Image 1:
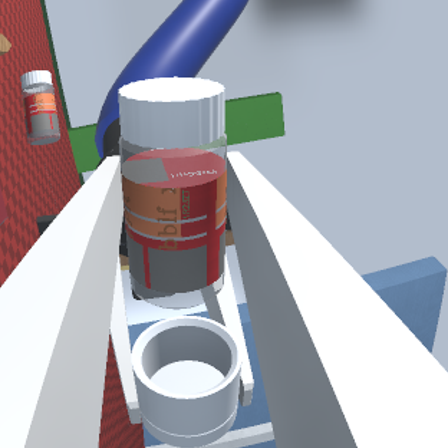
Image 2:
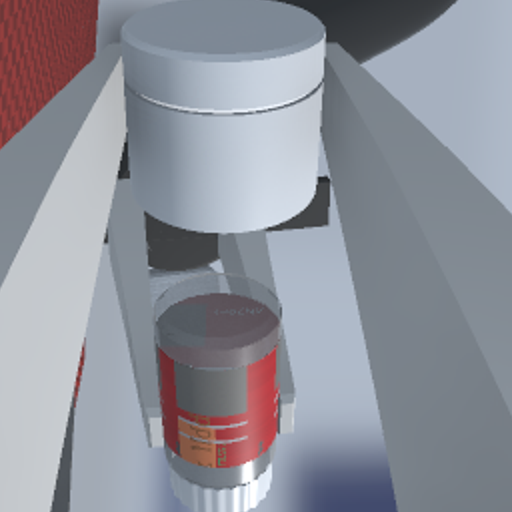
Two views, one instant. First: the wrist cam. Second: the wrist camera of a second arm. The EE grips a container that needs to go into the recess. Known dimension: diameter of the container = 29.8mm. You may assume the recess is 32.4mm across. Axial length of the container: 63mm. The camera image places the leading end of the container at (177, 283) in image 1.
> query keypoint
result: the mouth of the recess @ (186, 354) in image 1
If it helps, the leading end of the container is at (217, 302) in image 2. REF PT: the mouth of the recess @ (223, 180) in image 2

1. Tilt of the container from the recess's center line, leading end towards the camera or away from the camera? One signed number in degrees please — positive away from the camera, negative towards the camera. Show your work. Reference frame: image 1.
If it were straight, the container would be seen about 49° from end-on
It's seen about 54° from end-on
Its tail end leans 54 - 49 = 5° away from the camera, so its leading end points towards the camera
=> -5

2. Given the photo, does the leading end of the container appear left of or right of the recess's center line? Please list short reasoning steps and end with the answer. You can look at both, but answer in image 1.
Leading end at (177, 283), recess at (186, 354)
Gap along the axis ≈ 29.9 mm
Pushed straight in, it lands at (180, 345)
Its miss has a component of 5.9 px left
Scale that way ≈ 2.8 px/mm
Offset = 5.9 / 2.8 = 2.1 mm
=> Left

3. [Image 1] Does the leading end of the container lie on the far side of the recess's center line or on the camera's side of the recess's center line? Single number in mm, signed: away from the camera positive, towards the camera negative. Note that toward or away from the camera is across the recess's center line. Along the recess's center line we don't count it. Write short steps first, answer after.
Image 1: leading end at (177, 283), recess at (186, 354)
Image 2: leading end at (217, 302), recess at (223, 180)
Let g be the gap along the axis, d the offset away from image 1's camera, and s the offset to the right in image 1
s ≈ -2.1 mm
In image 1 it looks 22.7 mm out along the axis: 0.65 g + 0.76 d + 0.01 s = 22.7
In image 2 it looks 28.2 mm out along the axis: 0.86 g + 0.5 d - 0.08 s = 28.2
Solving: g = 30.3 mm, d = 4.0 mm
=> 4.0

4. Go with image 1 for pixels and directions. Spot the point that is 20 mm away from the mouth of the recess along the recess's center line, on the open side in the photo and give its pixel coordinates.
(185, 314)

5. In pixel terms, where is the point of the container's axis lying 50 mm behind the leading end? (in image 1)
(172, 134)

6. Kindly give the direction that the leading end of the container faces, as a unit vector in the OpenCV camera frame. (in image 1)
[0.01, 0.90, 0.43]

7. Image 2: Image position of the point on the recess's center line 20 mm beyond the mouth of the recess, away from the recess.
(223, 256)

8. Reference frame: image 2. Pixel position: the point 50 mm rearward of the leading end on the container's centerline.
(220, 448)

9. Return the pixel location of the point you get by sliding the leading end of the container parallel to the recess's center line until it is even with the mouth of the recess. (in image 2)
(216, 192)
